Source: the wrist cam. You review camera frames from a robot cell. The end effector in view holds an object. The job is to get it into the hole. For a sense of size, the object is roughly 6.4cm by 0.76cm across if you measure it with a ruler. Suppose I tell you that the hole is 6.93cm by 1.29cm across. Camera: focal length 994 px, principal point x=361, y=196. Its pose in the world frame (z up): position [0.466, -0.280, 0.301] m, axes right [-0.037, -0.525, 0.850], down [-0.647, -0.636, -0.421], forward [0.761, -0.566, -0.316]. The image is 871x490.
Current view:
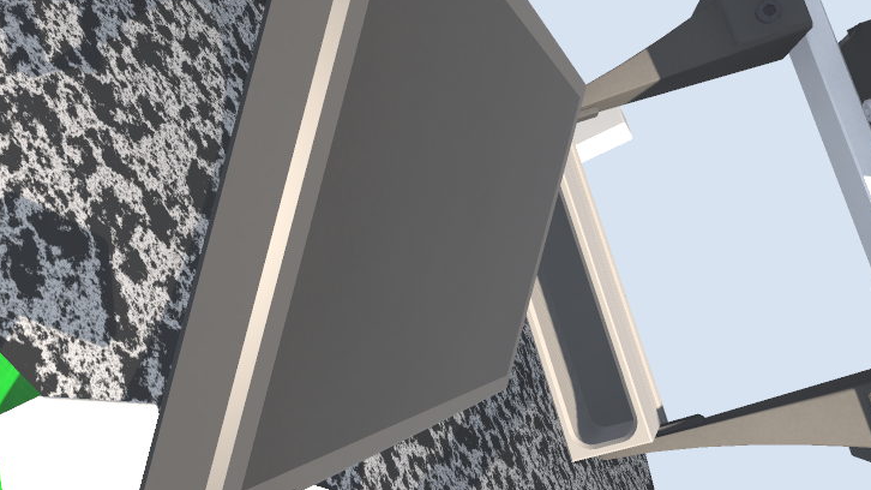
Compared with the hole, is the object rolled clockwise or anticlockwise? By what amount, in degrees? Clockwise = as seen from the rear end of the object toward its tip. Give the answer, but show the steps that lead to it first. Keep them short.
Across its tip, its midline runs from x=490, y=380 to x=568, y=84
Matched to the hole, that would run from x=577, y=382 to x=483, y=91
So it's rolled about 33° clockwise
Answer: clockwise, 33°
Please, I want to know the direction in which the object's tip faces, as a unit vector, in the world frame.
[0.65, -0.76, -0.04]
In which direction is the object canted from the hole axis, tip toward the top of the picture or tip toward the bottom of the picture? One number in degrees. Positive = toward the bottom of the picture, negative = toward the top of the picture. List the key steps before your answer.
Tip at x=529, y=232
50 mm back along its center line: x=471, y=218
If it were straight, that would be at x=471, y=218
The difference has a component of 0.0 px toward the top of the picture
At about 6.43 px/mm, that's 0.0 / 6.43 = 0.0 mm
Its rear end leans asin(0.0 / 50) = 0° that way
Answer: 0
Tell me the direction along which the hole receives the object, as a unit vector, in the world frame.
[0.65, -0.76, -0.04]
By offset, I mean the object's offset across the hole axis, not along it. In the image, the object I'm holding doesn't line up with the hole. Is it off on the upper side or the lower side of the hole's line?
upper
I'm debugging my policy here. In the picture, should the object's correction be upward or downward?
Downward
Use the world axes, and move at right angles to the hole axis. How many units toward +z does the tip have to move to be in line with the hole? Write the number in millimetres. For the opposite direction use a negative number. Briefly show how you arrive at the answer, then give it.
Move to the right ≈ 2.9 mm, along [-0.27, -0.28, 0.92]
Move toward the bottom of the picture ≈ 10.1 mm, along [-0.71, -0.59, -0.39]
z: 2.9 × 0.92 + 10.1 × -0.39 = -1.3 mm
Answer: -1.3
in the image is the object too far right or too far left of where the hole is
too far left
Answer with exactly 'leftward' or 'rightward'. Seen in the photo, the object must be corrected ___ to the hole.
rightward
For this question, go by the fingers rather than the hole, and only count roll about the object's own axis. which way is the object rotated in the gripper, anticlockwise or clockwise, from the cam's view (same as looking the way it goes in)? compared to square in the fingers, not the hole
clockwise
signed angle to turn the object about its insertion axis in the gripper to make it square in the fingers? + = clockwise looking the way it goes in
-12°
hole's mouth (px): x=556, y=282
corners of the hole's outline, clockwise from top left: x=480, y=142, x=535, y=122, x=638, y=434, x=578, y=449
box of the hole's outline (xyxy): [480, 122, 638, 449]
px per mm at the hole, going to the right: 4.7
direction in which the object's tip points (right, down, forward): [0.34, 0.08, 0.94]
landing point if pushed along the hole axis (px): x=542, y=236
